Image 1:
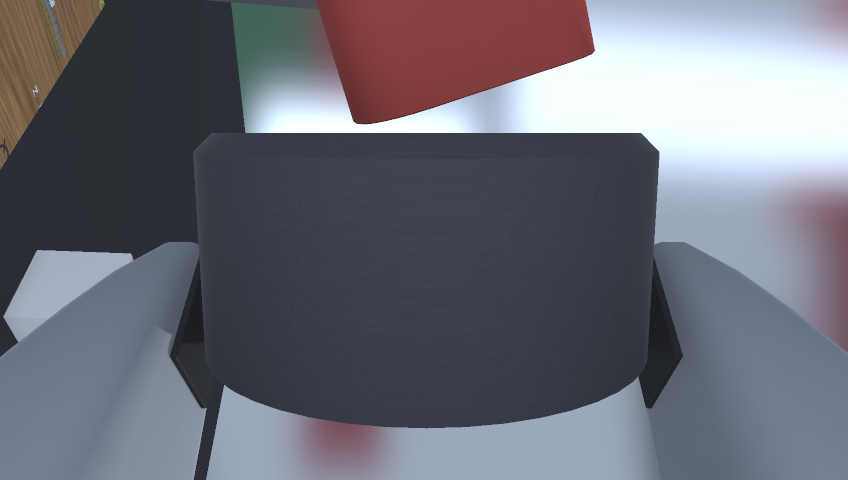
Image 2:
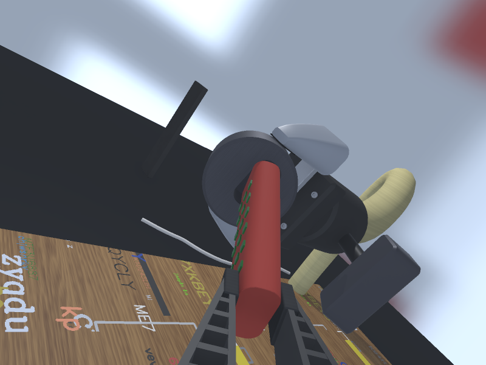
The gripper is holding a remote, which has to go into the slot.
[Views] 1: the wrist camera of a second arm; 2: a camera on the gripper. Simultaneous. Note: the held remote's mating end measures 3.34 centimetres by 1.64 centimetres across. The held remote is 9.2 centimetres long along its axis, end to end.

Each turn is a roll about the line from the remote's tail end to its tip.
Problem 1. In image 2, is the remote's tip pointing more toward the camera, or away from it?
Away

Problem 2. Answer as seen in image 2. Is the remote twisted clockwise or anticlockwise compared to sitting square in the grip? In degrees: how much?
3 deg clockwise
